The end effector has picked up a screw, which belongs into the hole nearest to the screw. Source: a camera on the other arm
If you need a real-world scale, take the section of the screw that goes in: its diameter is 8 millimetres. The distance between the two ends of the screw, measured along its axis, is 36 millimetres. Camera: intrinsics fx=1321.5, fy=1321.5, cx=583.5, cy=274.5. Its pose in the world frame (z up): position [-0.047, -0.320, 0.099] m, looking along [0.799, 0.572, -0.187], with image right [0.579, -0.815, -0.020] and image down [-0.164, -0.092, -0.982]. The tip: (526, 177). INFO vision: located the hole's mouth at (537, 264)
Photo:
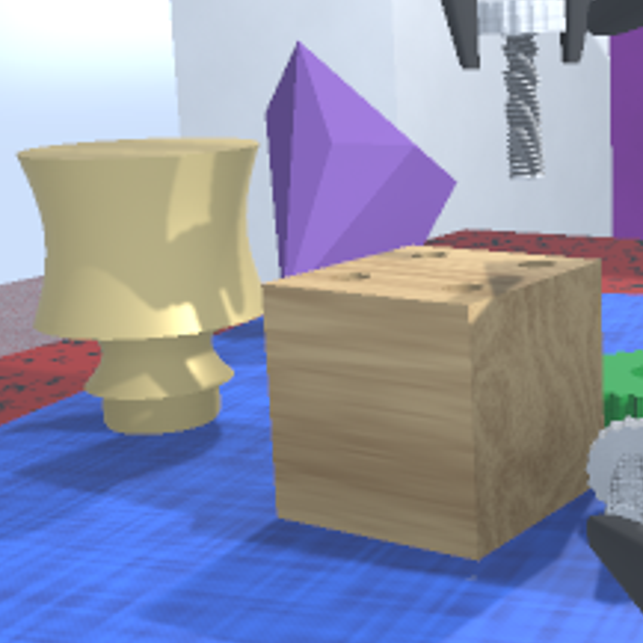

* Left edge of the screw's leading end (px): (508, 178)
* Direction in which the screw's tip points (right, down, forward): [0.05, 0.98, 0.20]
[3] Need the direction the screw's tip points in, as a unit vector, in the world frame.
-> [0.02, -0.01, -1.00]
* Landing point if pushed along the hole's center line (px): (529, 263)
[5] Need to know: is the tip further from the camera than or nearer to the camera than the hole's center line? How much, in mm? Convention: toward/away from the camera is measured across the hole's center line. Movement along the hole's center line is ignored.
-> Can't tell exactly from this view: somewhere between 5.0 mm nearer and 10.0 mm further. A closer look or another angle would help.
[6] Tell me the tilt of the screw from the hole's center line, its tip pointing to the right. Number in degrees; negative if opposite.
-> 1.5
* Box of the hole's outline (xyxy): [517, 260, 556, 267]
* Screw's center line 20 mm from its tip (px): (521, 80)
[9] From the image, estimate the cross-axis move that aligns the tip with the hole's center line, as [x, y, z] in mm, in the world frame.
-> [0.2, -1.9, 0.0]
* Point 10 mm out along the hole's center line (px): (535, 217)
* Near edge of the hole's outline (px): (537, 267)
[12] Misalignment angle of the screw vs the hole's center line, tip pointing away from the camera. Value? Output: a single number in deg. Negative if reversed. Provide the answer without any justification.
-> 0.6
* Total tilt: 1.6°
